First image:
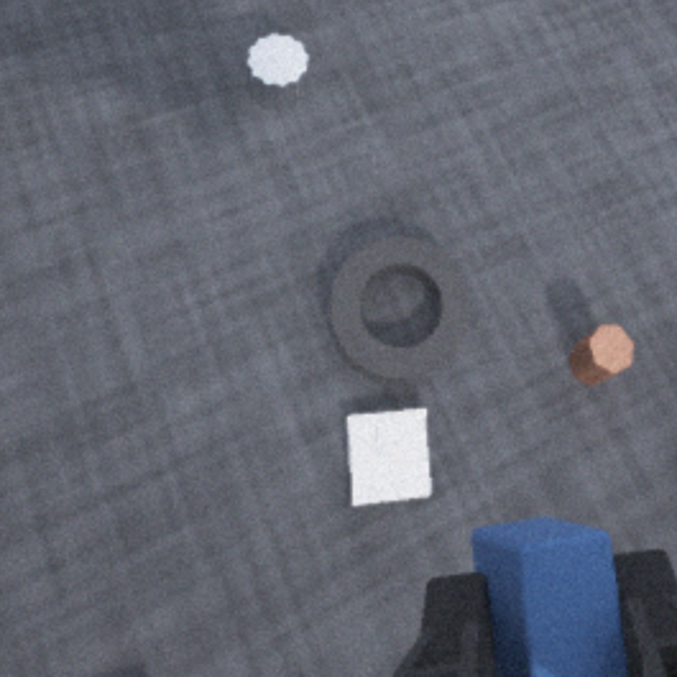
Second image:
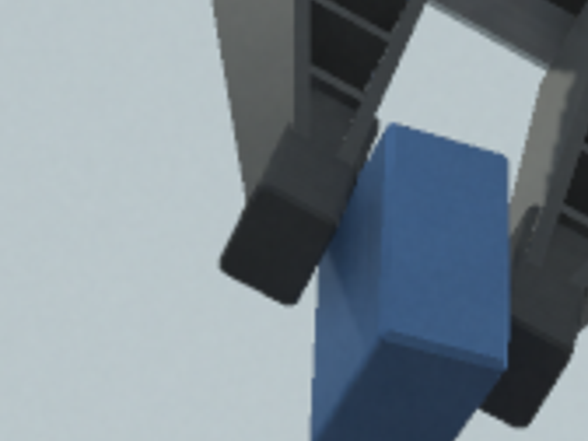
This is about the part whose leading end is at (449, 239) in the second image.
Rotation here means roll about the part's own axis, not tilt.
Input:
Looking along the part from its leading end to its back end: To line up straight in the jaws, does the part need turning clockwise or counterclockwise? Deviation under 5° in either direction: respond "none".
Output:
clockwise
